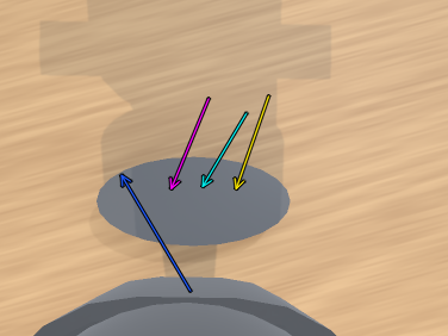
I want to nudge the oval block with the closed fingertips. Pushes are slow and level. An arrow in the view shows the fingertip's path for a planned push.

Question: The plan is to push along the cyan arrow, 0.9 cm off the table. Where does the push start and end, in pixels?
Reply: From [246, 113] to [202, 186]

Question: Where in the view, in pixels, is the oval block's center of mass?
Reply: [193, 203]

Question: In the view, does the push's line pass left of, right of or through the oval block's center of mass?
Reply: Through it

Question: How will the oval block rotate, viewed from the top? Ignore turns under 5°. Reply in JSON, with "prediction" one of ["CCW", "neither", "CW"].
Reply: {"prediction": "neither"}
